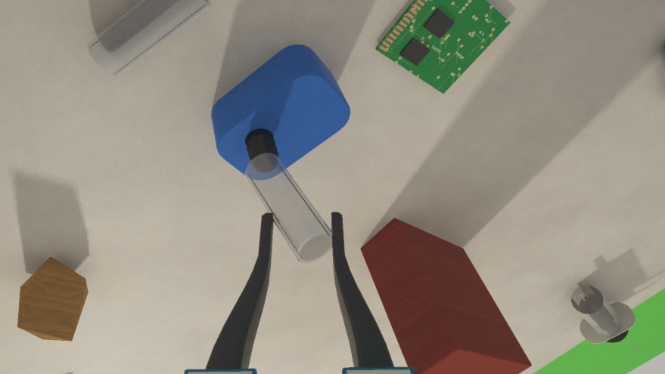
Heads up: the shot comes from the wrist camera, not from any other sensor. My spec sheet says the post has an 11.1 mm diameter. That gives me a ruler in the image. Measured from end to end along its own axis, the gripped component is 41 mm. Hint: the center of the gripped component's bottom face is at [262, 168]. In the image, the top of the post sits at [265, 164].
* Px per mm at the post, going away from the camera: 2.0
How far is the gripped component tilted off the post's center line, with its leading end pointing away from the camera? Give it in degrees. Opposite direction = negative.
-3
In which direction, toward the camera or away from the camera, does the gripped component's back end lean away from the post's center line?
Away
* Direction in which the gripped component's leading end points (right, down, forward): [-0.48, -0.63, 0.61]
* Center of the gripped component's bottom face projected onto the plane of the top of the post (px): [261, 164]
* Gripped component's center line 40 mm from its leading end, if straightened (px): [284, 252]
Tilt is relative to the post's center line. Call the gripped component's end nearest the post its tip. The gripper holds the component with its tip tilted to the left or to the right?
The tip is tilted to the left.
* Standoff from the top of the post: 1.8 mm
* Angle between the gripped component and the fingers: 28 degrees
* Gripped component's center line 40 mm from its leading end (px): [314, 244]
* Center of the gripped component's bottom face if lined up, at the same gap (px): [266, 167]
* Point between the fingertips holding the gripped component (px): [302, 217]
